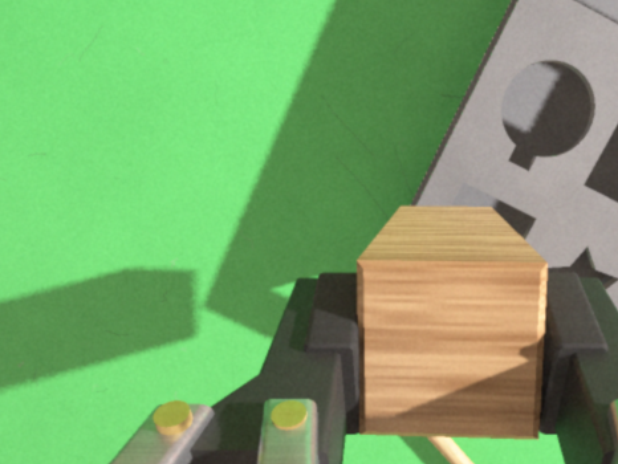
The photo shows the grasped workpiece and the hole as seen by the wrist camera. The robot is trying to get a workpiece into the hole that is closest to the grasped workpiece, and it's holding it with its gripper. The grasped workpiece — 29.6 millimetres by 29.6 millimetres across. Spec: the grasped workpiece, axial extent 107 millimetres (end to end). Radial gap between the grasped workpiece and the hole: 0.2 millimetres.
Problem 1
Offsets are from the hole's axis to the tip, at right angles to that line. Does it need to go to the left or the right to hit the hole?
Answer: right

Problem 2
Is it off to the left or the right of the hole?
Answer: left

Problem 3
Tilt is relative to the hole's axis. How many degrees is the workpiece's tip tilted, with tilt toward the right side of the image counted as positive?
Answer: 3°

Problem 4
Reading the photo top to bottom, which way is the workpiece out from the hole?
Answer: Toward the bottom

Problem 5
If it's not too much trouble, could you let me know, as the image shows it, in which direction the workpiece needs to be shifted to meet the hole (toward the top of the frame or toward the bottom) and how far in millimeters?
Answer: Toward the top of the frame, 1.4 mm

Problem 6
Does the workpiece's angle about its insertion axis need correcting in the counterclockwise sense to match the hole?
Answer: No.

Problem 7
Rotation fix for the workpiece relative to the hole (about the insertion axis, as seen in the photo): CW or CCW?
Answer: CW
